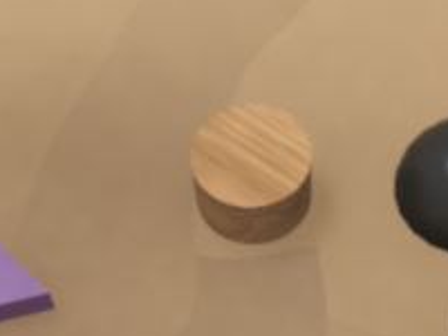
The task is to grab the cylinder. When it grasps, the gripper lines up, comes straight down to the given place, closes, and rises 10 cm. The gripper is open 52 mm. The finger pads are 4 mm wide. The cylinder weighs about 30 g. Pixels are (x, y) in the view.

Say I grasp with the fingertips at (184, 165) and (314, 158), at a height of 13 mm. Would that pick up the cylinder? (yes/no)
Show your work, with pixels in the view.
Way in: clear.
The fingers overlap it by 16 mm from their tips.
Width at the pads: 45 mm
Once gripped, the pads press on it about 15° from head-on.
Weight: about 30 g
Center of mass: (252, 174), 7 mm horizontally from the middle of where it's gripped
The pads can hold that.
Answer: yes
